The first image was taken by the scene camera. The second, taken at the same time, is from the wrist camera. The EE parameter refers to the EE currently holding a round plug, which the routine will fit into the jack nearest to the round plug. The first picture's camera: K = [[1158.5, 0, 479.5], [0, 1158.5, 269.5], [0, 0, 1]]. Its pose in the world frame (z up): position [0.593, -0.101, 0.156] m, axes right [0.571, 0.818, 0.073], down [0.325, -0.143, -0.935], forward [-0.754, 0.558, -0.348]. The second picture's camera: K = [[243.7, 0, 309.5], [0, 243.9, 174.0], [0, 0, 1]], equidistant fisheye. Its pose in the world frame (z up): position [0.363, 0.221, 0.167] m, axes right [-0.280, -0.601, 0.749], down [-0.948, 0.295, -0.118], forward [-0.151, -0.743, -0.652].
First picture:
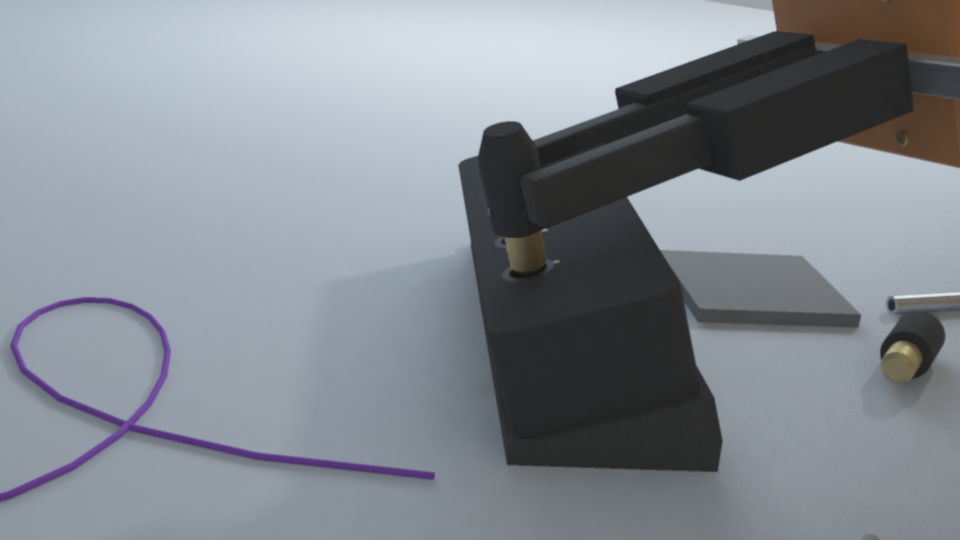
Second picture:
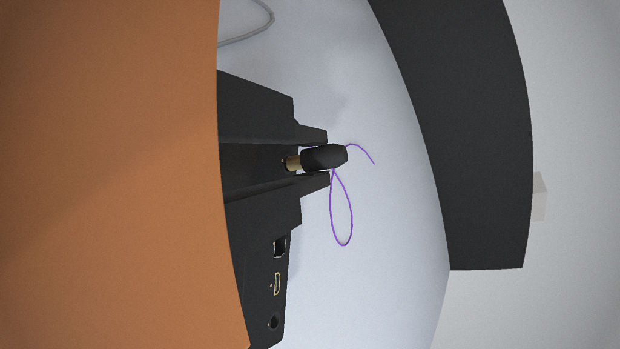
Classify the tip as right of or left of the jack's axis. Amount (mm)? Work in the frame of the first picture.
right, 0.6 mm
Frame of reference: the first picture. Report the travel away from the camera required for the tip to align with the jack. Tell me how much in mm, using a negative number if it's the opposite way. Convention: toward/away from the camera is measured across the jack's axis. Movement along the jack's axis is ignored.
-0.3
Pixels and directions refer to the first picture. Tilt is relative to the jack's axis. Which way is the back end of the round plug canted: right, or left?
It's canted right.
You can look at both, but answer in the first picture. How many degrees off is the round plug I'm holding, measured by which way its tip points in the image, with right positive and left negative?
-2°
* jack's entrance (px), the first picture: (528, 270)
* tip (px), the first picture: (529, 267)
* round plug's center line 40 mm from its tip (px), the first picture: (504, 139)
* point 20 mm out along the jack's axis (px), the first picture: (512, 206)
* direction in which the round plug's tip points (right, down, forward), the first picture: [0.19, 0.87, 0.45]
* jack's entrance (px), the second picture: (287, 164)
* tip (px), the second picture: (288, 164)
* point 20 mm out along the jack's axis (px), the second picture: (313, 162)
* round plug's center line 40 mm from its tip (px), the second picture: (340, 154)
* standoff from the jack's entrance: 0.6 mm
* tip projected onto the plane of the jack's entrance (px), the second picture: (287, 164)
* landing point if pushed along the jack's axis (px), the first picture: (529, 269)
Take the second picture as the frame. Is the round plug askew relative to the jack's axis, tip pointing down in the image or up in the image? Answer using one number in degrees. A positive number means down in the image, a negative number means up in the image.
+6
